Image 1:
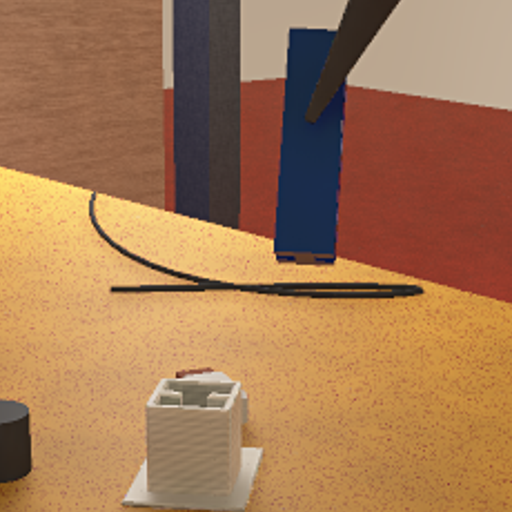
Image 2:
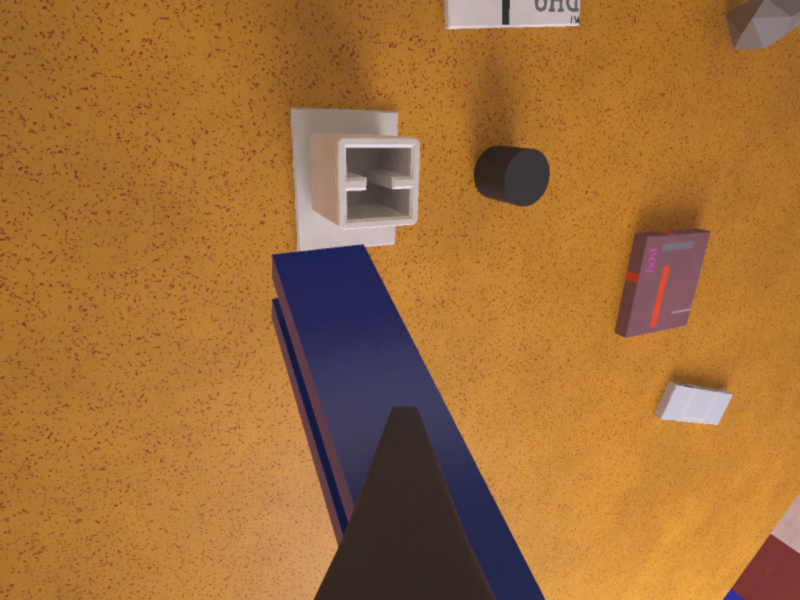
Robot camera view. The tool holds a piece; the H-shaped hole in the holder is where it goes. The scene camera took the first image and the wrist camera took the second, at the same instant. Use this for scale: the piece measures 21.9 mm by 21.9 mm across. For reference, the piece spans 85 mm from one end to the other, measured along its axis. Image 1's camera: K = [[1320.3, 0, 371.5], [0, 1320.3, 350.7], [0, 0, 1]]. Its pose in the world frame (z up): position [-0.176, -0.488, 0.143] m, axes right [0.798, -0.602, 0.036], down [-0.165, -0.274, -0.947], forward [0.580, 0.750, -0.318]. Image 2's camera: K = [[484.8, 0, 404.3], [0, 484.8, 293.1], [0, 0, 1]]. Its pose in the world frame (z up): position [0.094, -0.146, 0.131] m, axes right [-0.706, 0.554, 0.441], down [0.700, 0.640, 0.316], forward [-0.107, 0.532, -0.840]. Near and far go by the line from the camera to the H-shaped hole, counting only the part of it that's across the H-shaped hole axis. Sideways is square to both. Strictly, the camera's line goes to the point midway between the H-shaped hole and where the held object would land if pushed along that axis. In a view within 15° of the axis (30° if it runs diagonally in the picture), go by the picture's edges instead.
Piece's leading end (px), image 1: (305, 258)
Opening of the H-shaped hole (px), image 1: (195, 393)
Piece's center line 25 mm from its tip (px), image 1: (309, 193)
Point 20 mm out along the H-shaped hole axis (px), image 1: (194, 342)
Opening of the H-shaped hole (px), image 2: (380, 183)
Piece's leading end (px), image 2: (316, 282)
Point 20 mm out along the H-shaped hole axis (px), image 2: (405, 191)
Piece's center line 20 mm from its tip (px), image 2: (340, 343)
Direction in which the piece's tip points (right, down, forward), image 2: [-0.38, -0.70, 0.60]
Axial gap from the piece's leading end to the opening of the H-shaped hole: 49.1 mm
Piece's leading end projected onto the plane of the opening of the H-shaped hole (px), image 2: (274, 238)
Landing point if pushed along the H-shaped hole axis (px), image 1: (302, 383)
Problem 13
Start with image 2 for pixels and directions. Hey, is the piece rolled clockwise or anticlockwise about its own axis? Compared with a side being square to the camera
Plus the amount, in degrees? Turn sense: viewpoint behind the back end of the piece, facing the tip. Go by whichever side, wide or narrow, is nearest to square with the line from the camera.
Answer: 18 deg clockwise
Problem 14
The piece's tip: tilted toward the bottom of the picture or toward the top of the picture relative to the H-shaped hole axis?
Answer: Up
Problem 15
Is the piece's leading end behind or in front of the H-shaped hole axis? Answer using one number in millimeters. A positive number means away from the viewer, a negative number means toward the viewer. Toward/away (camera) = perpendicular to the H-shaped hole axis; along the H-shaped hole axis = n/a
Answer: -24.4
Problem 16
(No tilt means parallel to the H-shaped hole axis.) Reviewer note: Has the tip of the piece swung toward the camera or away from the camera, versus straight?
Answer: The tip has swung 14° toward the camera.
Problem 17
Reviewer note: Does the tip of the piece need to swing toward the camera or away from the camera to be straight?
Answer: The tip needs to swing 14° away from the camera.
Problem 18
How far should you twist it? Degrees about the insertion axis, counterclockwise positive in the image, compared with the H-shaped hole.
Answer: -2
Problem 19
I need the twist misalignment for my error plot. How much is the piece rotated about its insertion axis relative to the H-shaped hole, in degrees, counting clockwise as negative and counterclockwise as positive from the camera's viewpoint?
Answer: 2°
